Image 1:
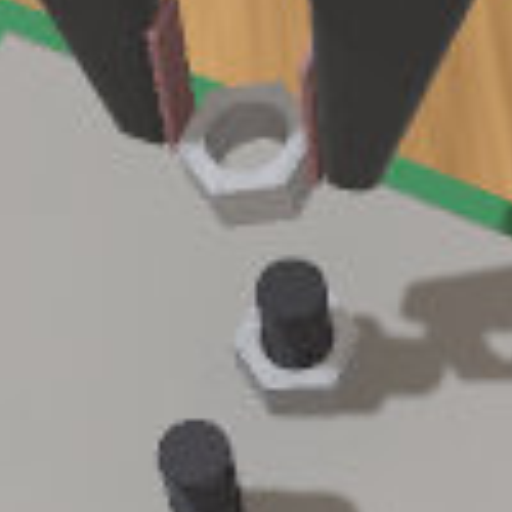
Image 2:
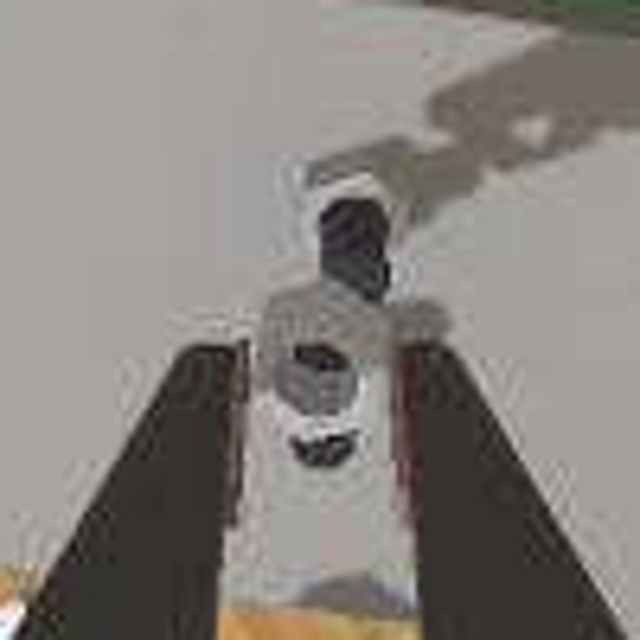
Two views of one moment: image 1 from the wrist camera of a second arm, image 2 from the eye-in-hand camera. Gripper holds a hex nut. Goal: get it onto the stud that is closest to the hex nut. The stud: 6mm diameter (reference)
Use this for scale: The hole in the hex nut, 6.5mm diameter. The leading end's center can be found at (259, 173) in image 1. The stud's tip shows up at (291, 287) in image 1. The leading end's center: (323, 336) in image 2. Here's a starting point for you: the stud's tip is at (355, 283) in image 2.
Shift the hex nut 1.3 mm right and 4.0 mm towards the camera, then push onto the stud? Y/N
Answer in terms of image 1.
No. Swing the hex nut's tail end 7° right and 2° towards the camera, pivoting on its leading end. Then make that move, and slide it straight on.
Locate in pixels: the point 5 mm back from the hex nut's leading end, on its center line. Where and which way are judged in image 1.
(246, 136)
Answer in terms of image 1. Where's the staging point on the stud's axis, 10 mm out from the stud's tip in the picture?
(283, 224)
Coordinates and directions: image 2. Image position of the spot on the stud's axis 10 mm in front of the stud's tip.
(359, 359)
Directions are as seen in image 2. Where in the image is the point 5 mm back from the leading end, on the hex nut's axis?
(315, 379)
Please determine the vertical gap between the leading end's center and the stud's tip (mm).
11.4 mm
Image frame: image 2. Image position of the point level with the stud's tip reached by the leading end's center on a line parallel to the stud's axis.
(322, 251)
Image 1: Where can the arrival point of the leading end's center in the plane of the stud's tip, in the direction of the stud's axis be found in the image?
(270, 247)
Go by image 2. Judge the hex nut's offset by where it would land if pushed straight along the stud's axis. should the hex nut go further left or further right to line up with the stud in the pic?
further right
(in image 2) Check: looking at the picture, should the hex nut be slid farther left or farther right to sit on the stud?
Farther right
